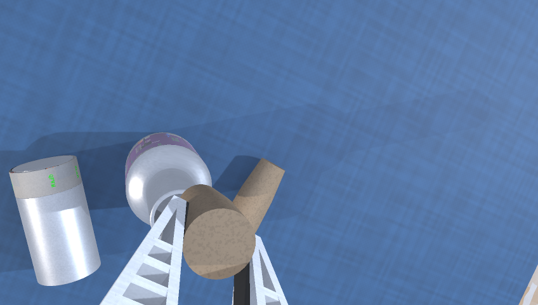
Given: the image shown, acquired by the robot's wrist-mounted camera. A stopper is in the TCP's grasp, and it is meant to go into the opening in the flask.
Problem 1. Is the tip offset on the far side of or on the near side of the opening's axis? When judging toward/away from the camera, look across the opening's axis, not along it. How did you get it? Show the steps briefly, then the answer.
Tip at (200, 205), opening at (180, 218)
Gap along the axis ≈ 21.9 mm
Pushed straight in, it lands at (192, 190)
Its miss has a component of 21.2 px to the near side
Scale that way ≈ 2.39 px/mm
Offset = 21.2 / 2.39 = 8.9 mm
Answer: Near side
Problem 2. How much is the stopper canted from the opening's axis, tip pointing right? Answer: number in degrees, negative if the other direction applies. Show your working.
Tip at (200, 205)
30 mm back along its center line: (213, 232)
If it were straight, that would be at (213, 232)
The difference has a component of 0.0 px right
At about 3.31 px/mm, that's 0.0 / 3.31 = 0.0 mm
Its rear end leans asin(0.0 / 30) = 0° that way
Answer: 0
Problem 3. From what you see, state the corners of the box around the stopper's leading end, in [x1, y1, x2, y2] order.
[178, 184, 221, 226]
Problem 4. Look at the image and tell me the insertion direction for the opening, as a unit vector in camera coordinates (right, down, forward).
[-0.26, -0.17, 0.95]
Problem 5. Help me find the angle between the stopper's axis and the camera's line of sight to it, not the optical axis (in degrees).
18
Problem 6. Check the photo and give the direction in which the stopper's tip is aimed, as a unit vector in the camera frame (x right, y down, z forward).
[-0.26, -0.17, 0.95]
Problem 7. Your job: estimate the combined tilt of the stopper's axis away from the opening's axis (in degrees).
0
